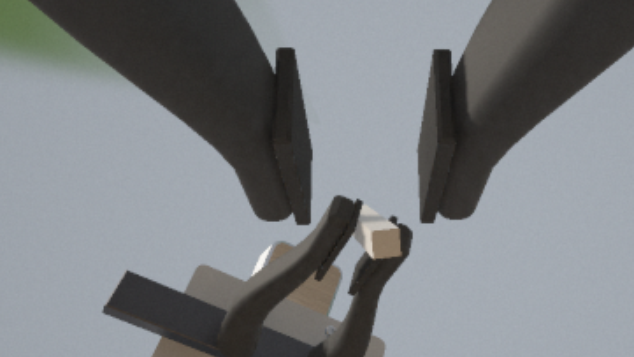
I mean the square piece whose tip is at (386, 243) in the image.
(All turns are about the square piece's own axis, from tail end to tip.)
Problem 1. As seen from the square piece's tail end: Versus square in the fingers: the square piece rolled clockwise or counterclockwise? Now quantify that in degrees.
clockwise, 30.7°
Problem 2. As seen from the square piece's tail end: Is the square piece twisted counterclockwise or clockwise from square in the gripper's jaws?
clockwise
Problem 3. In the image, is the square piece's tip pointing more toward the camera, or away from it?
toward
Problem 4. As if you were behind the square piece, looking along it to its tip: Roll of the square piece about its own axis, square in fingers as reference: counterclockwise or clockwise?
clockwise
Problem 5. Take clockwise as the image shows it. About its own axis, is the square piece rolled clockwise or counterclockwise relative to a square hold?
counterclockwise
